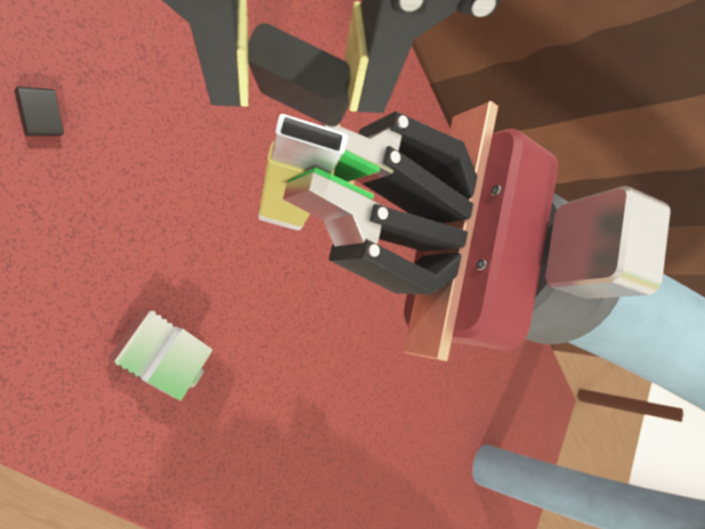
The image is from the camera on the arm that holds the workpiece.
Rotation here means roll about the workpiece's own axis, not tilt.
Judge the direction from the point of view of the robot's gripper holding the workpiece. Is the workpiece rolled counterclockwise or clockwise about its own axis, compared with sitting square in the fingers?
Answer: clockwise
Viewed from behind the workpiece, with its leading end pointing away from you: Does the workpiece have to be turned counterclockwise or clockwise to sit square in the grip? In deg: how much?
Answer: 27 deg counterclockwise
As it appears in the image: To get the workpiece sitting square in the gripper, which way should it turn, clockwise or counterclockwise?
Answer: counterclockwise
